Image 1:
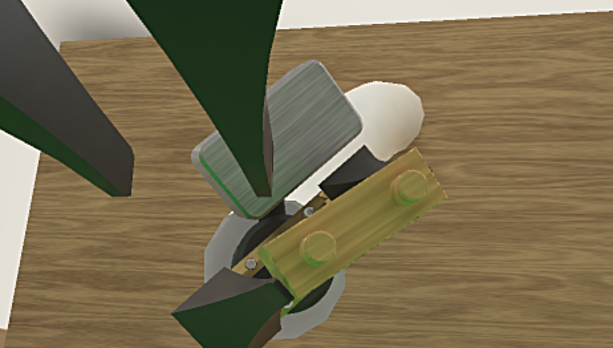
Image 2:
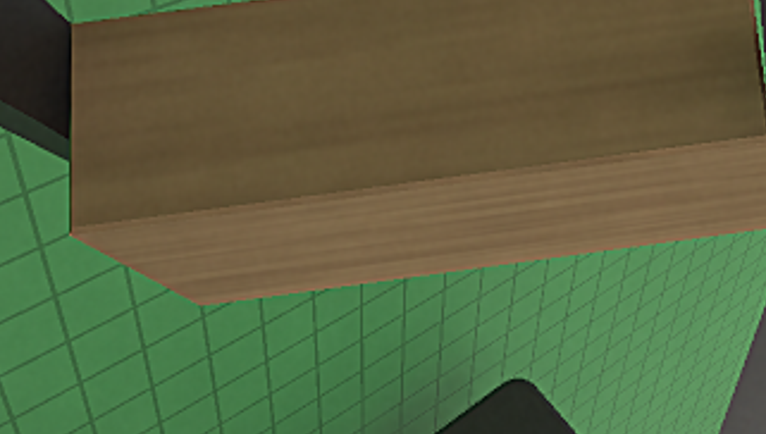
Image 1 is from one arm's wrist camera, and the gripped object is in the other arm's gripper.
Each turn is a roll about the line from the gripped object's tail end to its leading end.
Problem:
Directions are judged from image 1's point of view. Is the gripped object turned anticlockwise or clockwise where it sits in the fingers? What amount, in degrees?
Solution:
8° clockwise
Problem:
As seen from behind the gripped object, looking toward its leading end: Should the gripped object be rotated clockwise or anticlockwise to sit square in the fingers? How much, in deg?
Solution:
8° clockwise
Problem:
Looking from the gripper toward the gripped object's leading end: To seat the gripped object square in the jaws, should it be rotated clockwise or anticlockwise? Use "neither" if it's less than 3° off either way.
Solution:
Clockwise
